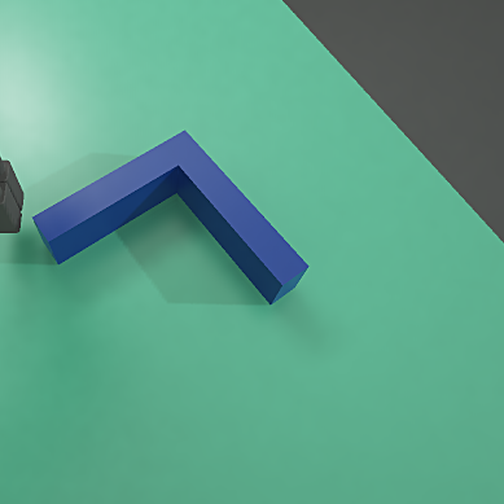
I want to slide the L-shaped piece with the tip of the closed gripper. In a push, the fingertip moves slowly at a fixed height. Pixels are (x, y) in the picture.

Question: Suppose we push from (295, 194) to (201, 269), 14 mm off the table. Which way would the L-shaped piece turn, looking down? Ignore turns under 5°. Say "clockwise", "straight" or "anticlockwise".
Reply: clockwise
